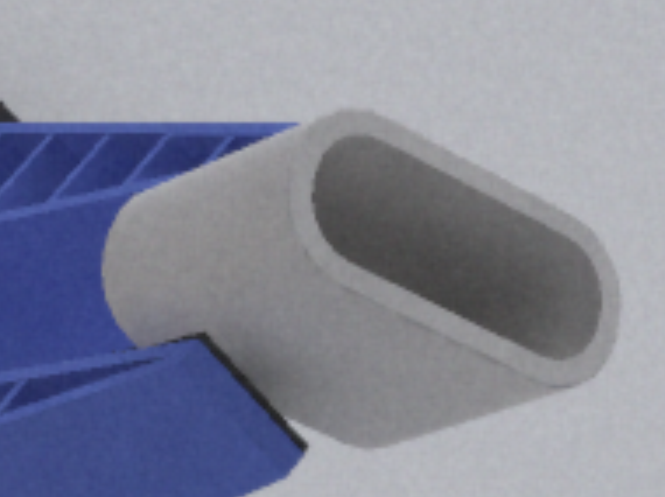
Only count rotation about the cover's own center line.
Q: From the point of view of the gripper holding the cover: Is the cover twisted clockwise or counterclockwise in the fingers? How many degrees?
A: 22 degrees clockwise
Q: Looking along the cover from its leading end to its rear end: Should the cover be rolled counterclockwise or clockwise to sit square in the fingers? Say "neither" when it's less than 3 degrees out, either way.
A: Clockwise
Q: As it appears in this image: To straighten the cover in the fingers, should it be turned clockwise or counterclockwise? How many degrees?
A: 22 degrees clockwise
